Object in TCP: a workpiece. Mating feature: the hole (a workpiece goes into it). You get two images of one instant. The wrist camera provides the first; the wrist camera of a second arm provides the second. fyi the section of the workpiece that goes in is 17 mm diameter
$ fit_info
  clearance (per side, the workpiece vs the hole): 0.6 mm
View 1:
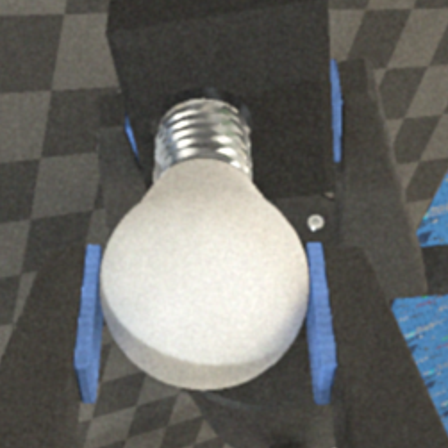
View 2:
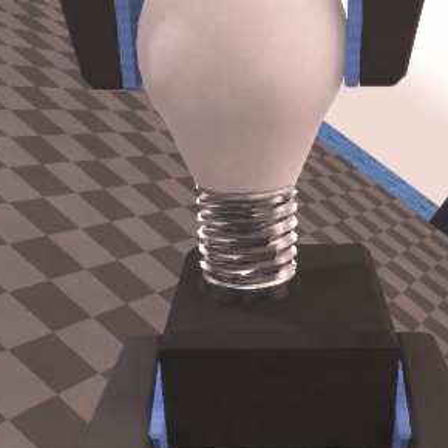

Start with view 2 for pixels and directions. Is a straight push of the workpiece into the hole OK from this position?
Yes. It's lined up and straight, so guide it straight in.
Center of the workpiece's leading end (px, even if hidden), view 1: (202, 133)
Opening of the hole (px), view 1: (202, 128)
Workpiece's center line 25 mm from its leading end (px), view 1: (203, 231)
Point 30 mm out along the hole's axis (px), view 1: (203, 247)
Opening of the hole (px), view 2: (248, 282)
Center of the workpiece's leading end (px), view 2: (248, 275)
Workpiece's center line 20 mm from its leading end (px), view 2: (245, 159)
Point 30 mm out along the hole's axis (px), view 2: (244, 104)
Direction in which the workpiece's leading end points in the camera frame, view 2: [0.04, 0.87, 0.49]
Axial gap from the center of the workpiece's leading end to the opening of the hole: 1 mm
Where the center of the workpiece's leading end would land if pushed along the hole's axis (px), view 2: (248, 282)
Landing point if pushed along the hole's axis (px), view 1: (202, 128)
